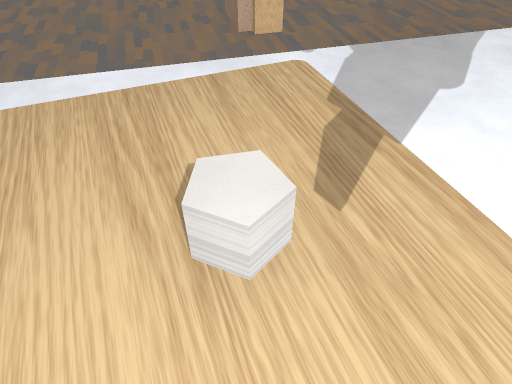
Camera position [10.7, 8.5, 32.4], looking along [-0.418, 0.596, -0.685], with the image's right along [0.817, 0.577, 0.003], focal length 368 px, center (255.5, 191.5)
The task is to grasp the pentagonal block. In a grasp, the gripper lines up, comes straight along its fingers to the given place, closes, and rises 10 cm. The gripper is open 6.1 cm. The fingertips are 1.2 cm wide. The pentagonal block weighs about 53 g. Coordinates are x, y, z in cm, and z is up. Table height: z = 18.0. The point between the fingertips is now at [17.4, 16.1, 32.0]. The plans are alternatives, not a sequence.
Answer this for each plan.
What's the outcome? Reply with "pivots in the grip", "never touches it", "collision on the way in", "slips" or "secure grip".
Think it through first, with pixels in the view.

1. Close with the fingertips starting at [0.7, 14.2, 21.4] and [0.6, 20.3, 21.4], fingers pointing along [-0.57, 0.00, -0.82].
Open fingertips: [136, 210] and [228, 140]
Their height above the table: 3.4 cm
Way in: clear.
The fingers overlap it by 0.7 cm from their tips.
They meet a corner or a slope.
That's too steep for friction to hold.
Answer: slips

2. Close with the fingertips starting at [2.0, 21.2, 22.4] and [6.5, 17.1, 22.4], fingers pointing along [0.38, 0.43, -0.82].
Open fingertips: [260, 125] and [298, 213]
Their height above the table: 4.4 cm
Way in: clear.
Between the pads: nothing. They close 0.4 cm short of it.
Answer: never touches it

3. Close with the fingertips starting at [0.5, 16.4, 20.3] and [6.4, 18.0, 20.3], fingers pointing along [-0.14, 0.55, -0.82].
Open fingertips: [175, 198] and [301, 233]
Their height above the table: 2.3 cm
Way in: clear.
The fingers overlap it by 2.0 cm from their tips.
Width at the pads: 4.2 cm
Once gripped, the pads press on it about 20° from head-on.
Weight: about 53 g
Center of mass: [238, 211]
The pads can hold that.
Answer: secure grip

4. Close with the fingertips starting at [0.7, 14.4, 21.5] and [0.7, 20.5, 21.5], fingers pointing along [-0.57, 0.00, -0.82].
Open fingertips: [141, 207] and [232, 138]
Their height above the table: 3.5 cm
Way in: clear.
The fingers overlap it by 0.6 cm from their tips.
They meet a corner or a slope.
That's too steep for friction to hold.
Answer: slips

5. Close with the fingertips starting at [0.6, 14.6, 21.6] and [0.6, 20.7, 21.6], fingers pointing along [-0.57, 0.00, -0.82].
Open fingertips: [141, 201] and [231, 133]
Their height above the table: 3.6 cm
Way in: clear.
The fingers overlap it by 0.5 cm from their tips.
They meet a corner or a slope.
That's too steep for friction to hold.
Answer: slips
